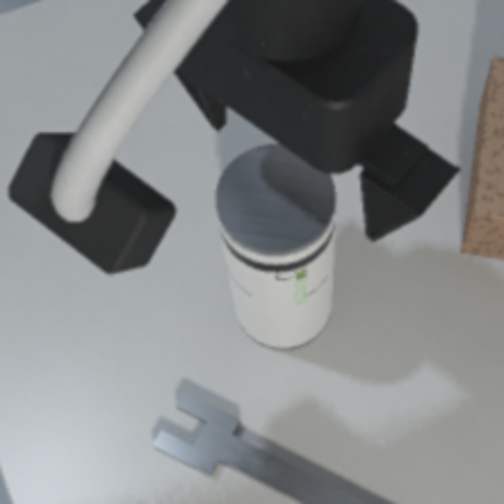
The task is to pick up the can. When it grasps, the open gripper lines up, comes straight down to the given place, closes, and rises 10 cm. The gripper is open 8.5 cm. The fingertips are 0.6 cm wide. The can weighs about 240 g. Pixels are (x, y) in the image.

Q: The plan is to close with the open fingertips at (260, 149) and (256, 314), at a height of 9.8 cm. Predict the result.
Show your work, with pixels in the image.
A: Way in: clear.
The fingers overlap it by 3.6 cm from their tips.
Width at the pads: 5.1 cm
Once gripped, the pads press on it about 5° from head-on.
Weight: about 240 g
Center of mass: (280, 257), 0.9 cm horizontally from the middle of where it's gripped
The pads can hold that.
Answer: It's held firmly, and lifts cleanly.
